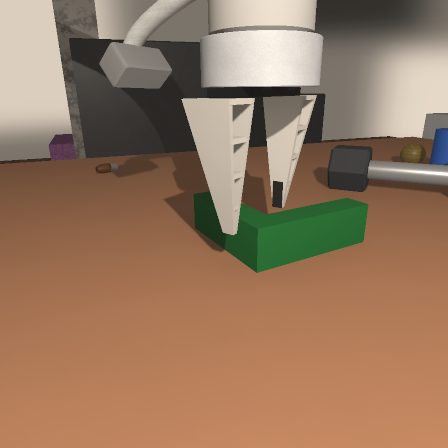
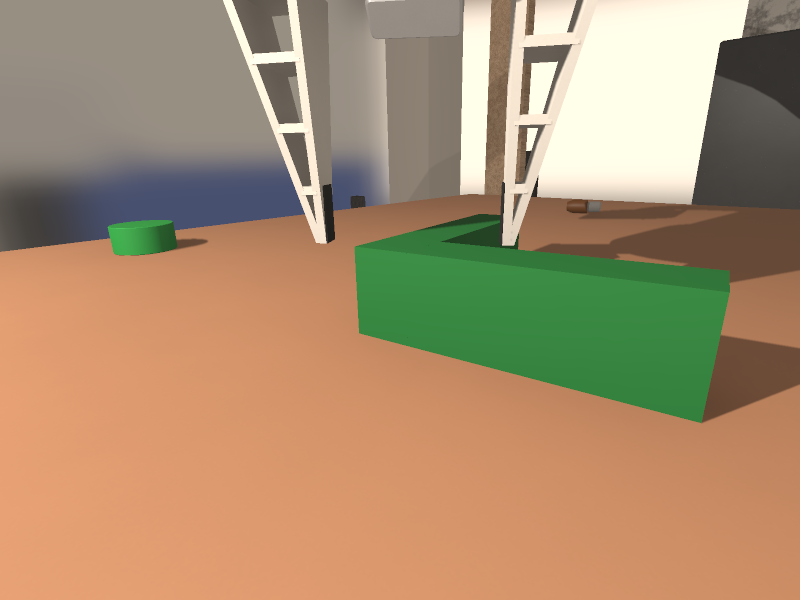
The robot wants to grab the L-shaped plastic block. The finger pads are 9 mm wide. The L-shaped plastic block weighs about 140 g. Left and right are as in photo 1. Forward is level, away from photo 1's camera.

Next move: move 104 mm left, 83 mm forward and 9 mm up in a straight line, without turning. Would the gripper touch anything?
No.
